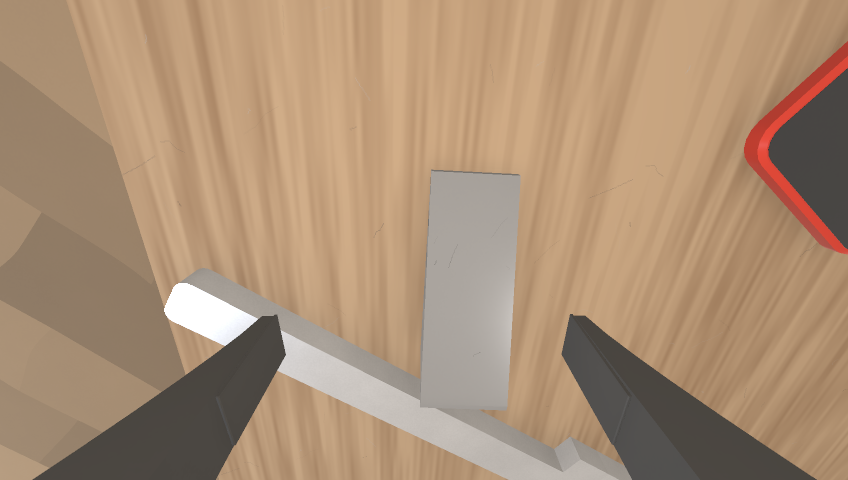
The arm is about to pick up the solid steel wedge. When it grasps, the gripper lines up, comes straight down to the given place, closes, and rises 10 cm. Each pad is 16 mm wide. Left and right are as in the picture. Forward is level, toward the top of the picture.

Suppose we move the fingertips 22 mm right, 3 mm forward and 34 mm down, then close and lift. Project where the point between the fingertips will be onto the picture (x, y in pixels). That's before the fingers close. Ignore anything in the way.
[475, 274]

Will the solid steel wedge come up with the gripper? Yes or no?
Yes

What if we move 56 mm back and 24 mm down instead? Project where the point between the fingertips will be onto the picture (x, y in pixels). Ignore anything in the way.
[423, 398]

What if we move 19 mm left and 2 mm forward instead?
[363, 328]

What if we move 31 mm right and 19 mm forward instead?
[528, 283]

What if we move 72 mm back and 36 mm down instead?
[423, 400]

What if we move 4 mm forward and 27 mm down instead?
[423, 281]
